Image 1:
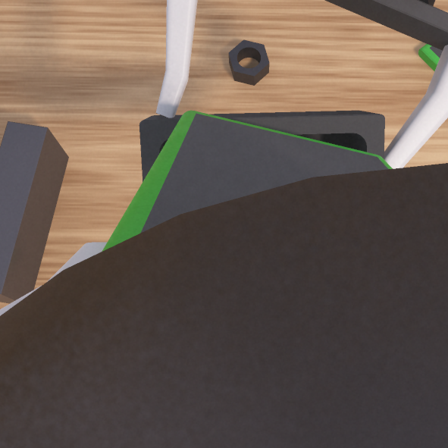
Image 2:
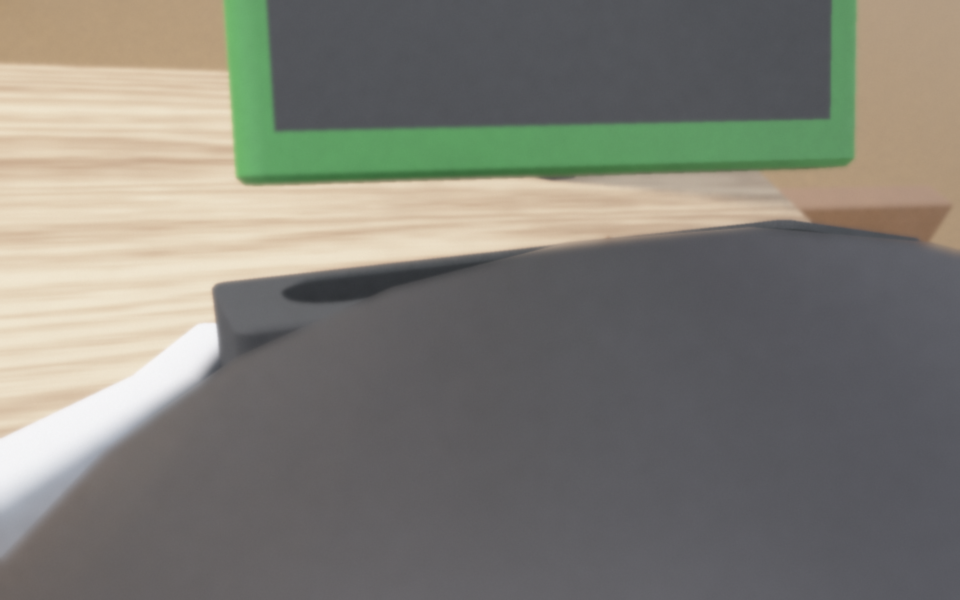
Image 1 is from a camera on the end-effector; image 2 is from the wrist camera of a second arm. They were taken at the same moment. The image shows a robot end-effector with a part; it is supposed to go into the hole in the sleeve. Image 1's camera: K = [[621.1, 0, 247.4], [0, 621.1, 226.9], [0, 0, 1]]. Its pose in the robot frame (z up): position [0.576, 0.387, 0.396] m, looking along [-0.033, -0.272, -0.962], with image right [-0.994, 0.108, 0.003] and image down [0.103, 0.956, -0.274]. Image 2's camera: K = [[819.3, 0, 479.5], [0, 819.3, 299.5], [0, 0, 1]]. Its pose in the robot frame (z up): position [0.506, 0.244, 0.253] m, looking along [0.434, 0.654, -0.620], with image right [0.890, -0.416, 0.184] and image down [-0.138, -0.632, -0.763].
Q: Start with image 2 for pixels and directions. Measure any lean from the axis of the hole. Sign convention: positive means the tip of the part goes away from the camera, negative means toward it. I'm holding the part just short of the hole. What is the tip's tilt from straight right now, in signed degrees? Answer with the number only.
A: -7
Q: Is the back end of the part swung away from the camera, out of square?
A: Yes
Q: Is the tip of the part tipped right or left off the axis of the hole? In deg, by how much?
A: 0°
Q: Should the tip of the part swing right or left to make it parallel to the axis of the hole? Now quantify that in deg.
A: 0°
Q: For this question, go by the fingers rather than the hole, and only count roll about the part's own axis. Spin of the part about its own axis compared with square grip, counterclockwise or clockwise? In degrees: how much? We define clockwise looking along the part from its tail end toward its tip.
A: clockwise, 15°
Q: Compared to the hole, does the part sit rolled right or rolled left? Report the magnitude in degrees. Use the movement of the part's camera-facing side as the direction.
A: left, 15°
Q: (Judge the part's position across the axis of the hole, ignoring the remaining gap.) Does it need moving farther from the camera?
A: Yes.
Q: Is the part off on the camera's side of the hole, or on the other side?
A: the camera's side
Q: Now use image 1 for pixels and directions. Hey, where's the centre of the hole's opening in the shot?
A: [263, 153]
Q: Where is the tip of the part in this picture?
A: [283, 146]
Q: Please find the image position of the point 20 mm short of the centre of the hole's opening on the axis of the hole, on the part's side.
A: [269, 160]
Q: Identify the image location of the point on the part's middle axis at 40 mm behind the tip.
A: [292, 176]
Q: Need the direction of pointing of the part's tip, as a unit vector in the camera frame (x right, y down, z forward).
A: [-0.01, -0.33, 0.94]
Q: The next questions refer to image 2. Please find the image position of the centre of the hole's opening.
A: [585, 259]
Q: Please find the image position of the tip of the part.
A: [556, 175]
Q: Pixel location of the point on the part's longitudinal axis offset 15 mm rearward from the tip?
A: [552, 35]
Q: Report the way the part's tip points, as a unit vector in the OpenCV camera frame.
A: [0.04, 0.99, 0.11]
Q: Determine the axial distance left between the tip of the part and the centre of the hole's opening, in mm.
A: 10 mm
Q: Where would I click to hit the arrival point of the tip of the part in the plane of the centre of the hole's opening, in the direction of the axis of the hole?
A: [558, 269]
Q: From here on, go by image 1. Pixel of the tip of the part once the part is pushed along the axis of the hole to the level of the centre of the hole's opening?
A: [279, 143]
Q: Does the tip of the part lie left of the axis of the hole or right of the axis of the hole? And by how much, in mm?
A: right, 5 mm
